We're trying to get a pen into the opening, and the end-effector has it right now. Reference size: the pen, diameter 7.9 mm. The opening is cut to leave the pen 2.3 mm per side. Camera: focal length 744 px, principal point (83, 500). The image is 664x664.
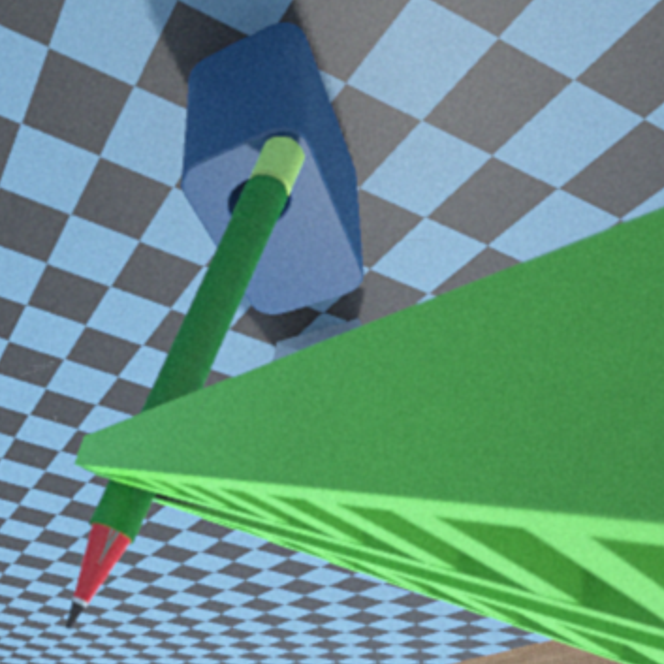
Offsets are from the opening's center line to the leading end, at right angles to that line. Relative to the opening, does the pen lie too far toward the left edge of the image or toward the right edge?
It lies too far toward the right edge.
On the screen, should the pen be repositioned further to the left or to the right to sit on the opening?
It should be repositioned further to the left.
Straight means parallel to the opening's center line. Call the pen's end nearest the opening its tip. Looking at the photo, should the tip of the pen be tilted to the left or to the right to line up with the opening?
To the left.
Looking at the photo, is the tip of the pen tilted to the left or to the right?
To the right.
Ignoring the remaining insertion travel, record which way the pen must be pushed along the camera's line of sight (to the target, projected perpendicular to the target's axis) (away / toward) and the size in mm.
Away, 13 mm
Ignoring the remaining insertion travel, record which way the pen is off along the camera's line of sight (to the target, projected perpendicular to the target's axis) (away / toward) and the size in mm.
Toward, 13 mm
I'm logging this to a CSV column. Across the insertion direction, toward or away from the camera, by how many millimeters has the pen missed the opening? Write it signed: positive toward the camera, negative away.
13
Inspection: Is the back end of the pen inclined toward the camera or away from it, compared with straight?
The back end is inclined 6° away from the camera.
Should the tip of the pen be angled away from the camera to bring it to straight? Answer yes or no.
yes
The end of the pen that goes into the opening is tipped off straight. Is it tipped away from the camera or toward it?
toward
